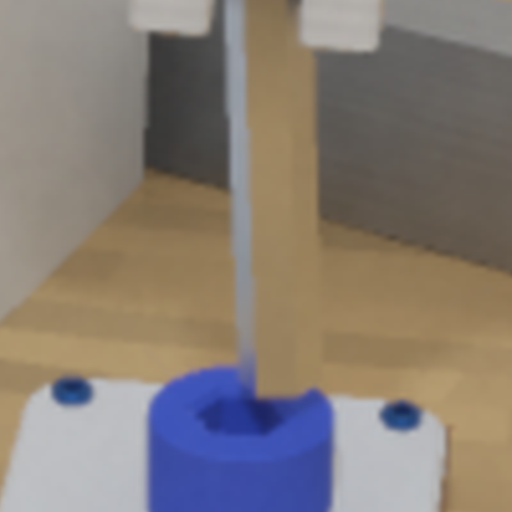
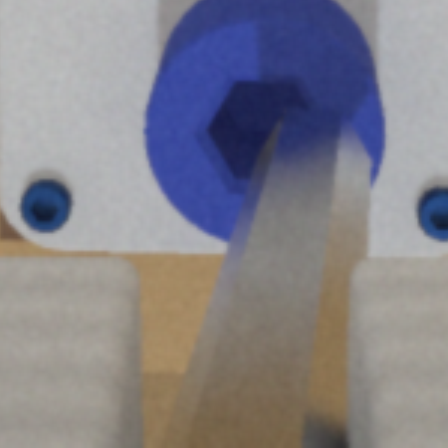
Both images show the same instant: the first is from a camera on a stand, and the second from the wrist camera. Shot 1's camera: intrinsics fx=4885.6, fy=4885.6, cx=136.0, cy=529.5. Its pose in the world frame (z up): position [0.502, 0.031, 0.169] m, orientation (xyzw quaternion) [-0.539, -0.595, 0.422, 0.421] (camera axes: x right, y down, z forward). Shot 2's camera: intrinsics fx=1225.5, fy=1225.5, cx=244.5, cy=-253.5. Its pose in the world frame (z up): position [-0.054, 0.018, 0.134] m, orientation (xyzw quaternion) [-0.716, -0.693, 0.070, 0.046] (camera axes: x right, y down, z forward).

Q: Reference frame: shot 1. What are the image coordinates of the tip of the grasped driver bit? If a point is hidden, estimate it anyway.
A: (280, 386)

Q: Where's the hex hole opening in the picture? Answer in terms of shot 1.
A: (241, 410)

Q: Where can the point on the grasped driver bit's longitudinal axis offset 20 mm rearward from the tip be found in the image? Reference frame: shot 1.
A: (275, 221)

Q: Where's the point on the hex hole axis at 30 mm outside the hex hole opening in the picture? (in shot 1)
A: (249, 177)

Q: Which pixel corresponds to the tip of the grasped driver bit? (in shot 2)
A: (315, 156)

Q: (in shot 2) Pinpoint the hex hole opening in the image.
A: (264, 135)

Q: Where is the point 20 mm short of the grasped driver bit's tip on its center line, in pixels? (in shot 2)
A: (298, 242)

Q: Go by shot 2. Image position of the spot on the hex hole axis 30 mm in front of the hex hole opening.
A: (253, 324)

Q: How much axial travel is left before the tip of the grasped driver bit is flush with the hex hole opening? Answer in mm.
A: 3.7 mm

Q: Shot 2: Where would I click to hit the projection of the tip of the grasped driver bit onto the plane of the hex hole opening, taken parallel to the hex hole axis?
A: (314, 138)

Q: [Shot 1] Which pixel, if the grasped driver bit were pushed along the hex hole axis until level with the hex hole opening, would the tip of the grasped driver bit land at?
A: (279, 414)

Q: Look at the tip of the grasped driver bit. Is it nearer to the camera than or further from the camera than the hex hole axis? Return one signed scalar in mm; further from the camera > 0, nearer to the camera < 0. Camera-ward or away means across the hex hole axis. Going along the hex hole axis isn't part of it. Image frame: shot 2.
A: 0.2

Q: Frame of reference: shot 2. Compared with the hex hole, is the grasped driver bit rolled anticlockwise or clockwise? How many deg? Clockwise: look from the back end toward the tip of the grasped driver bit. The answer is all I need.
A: 0°

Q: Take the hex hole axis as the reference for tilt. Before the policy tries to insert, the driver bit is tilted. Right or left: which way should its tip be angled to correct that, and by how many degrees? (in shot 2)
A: Left, 4 degrees

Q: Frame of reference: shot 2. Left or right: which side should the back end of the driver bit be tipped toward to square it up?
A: Right

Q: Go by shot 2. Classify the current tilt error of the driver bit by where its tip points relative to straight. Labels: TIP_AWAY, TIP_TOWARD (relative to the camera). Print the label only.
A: TIP_AWAY

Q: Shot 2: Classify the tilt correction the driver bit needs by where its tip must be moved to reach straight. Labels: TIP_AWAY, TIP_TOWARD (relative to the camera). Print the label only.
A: TIP_TOWARD
